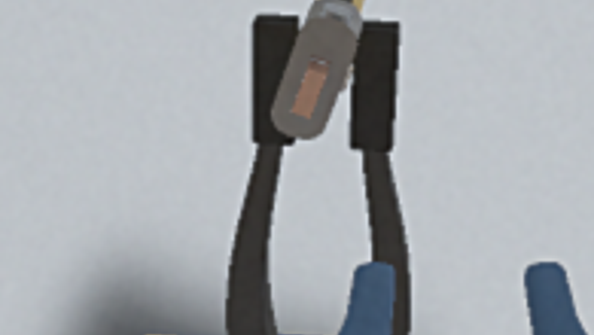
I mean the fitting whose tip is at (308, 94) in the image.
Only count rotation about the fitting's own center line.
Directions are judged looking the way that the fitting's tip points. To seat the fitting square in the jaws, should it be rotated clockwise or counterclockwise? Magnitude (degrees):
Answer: clockwise, 17.7°
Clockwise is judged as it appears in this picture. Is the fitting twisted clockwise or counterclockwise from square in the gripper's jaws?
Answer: clockwise
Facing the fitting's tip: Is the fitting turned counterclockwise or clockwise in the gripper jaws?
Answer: clockwise
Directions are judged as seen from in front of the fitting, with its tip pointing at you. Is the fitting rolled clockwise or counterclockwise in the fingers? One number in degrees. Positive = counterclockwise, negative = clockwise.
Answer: -17.7
